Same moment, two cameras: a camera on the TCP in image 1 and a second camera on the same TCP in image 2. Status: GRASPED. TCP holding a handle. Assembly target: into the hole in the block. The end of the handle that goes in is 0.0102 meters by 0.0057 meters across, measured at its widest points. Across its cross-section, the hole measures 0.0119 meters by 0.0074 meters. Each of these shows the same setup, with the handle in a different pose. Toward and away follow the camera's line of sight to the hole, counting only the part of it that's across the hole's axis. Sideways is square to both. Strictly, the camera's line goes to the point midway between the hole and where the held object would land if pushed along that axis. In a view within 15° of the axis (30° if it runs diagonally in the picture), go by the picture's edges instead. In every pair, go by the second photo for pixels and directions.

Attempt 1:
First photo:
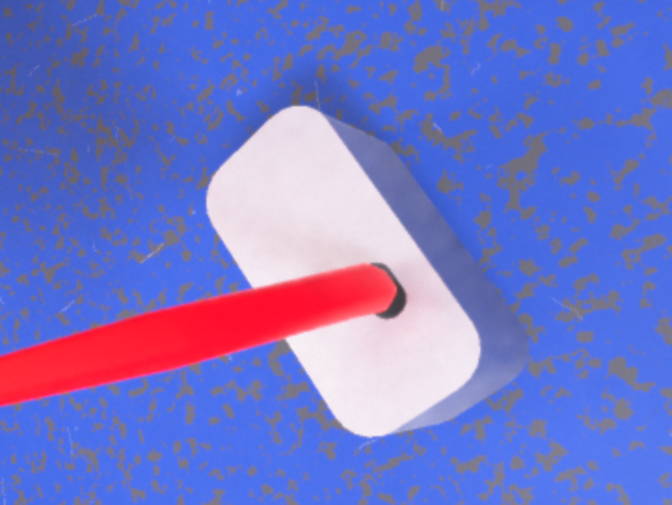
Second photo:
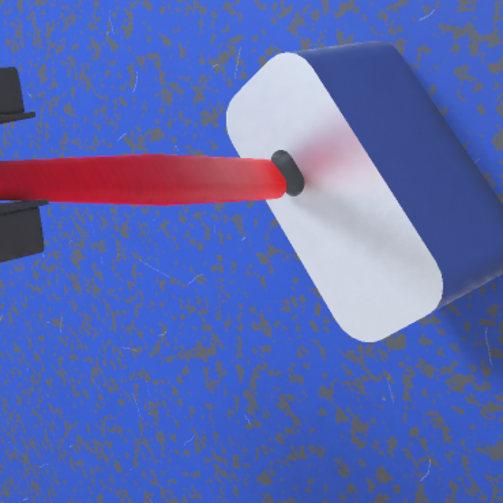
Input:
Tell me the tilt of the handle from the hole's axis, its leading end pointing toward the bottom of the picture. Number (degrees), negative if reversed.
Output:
6

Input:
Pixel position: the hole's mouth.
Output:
[287, 173]

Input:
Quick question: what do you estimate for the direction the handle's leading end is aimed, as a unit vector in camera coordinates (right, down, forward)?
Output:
[0.52, 0.00, 0.86]

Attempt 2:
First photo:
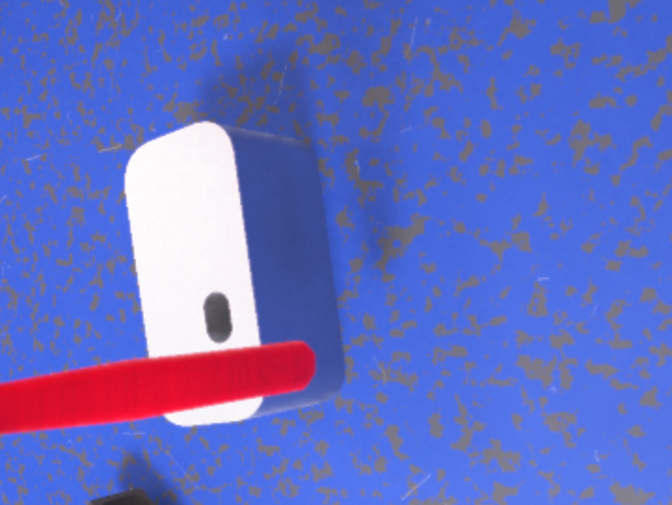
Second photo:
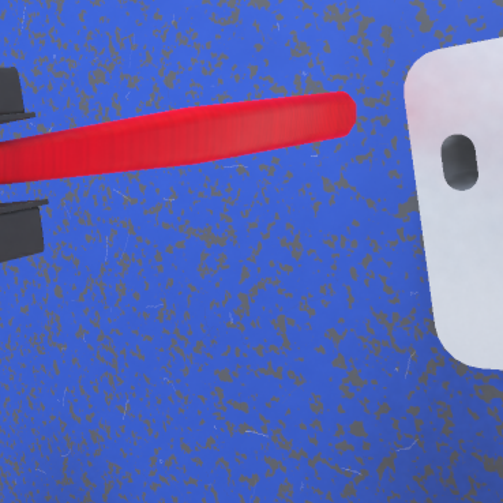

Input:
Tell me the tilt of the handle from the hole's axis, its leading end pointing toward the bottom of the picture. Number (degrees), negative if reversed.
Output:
0

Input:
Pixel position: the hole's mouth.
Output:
[459, 162]

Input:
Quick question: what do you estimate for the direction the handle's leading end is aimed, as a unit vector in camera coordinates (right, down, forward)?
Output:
[0.67, -0.12, 0.73]

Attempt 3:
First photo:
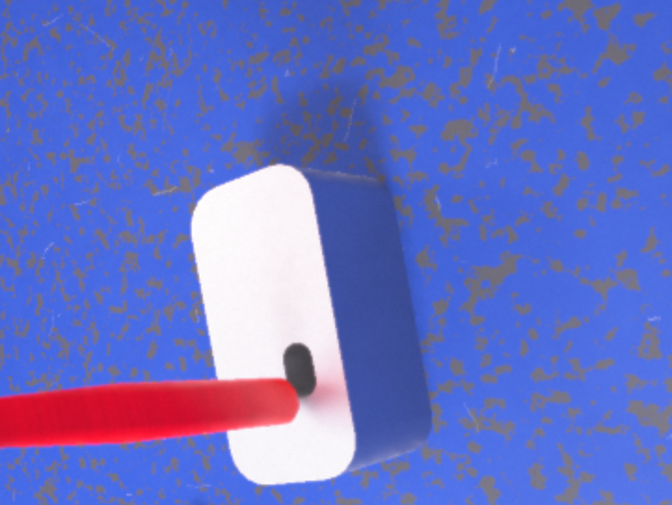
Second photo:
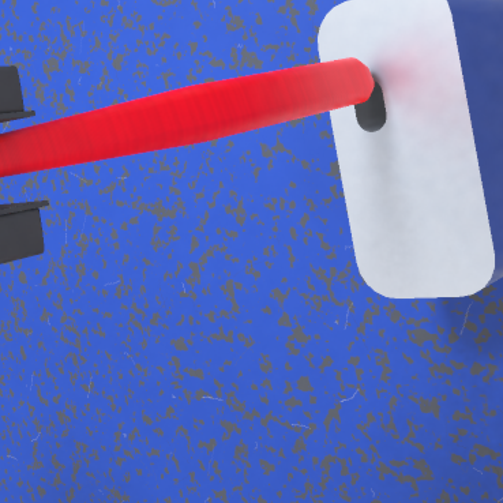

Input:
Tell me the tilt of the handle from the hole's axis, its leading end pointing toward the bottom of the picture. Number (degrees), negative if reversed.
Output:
-4

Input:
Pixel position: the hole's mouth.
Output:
[369, 105]

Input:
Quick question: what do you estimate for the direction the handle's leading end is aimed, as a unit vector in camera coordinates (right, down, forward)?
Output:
[0.70, -0.19, 0.69]

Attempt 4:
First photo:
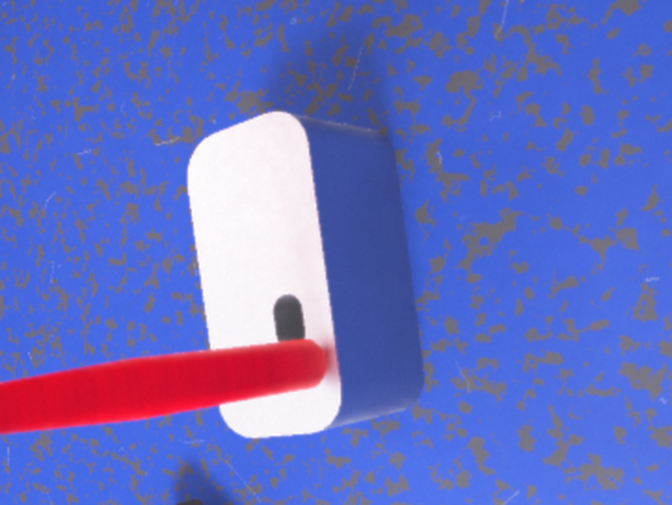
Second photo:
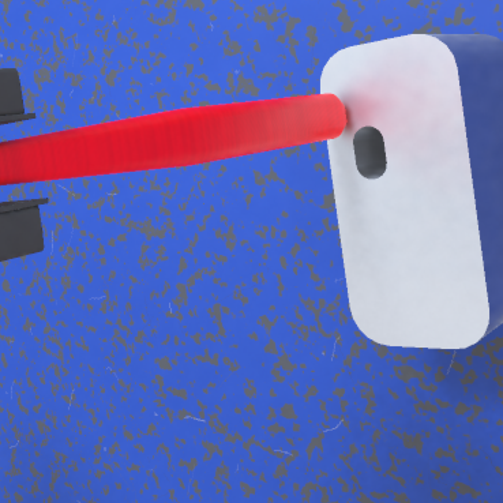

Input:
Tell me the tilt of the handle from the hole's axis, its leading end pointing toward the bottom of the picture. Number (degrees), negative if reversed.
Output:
0

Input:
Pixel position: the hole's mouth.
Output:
[369, 152]

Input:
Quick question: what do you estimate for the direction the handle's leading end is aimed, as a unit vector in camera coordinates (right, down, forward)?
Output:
[0.65, -0.12, 0.75]

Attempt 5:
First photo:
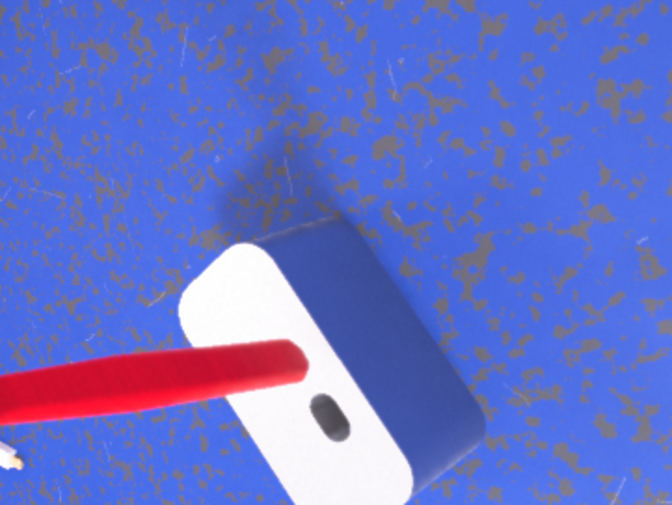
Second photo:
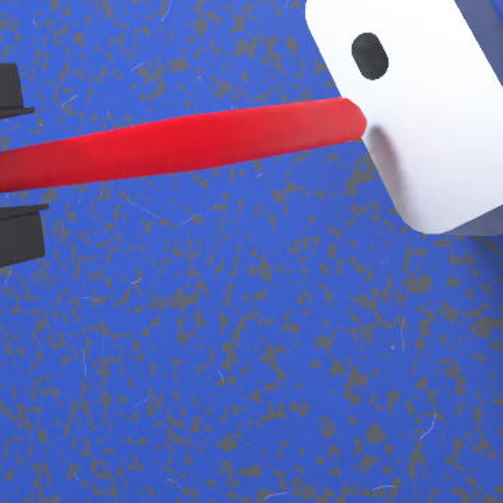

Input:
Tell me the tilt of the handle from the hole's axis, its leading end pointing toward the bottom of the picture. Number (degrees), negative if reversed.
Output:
-12

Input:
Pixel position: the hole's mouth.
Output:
[369, 56]

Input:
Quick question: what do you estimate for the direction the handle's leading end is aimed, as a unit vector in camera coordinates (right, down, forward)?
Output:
[0.69, -0.12, 0.72]

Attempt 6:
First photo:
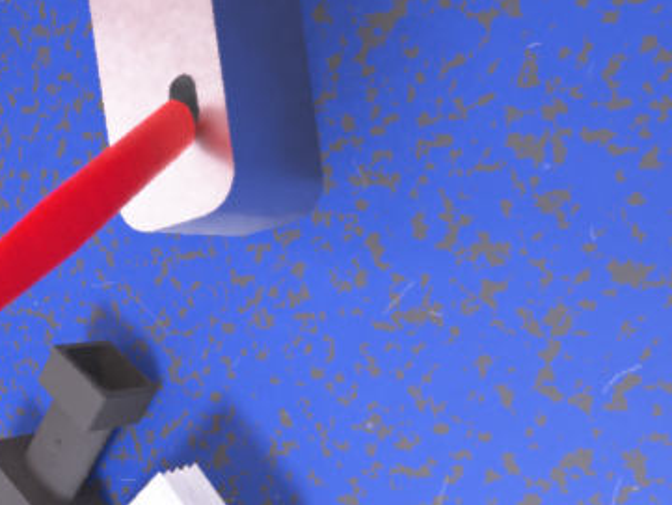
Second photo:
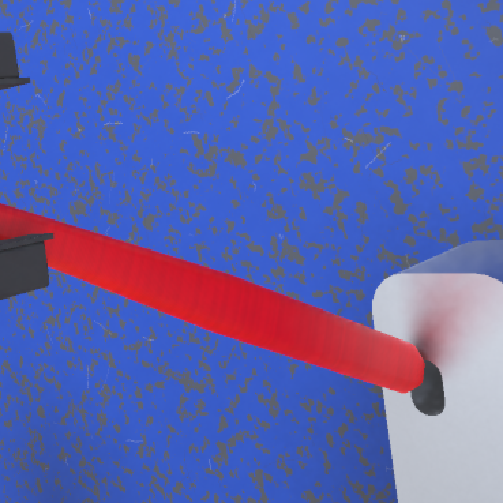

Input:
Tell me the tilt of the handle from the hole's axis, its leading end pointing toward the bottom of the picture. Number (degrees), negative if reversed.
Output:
27

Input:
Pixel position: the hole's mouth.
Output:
[426, 387]

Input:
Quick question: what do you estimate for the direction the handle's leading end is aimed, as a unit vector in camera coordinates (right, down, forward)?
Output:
[0.76, 0.33, 0.56]
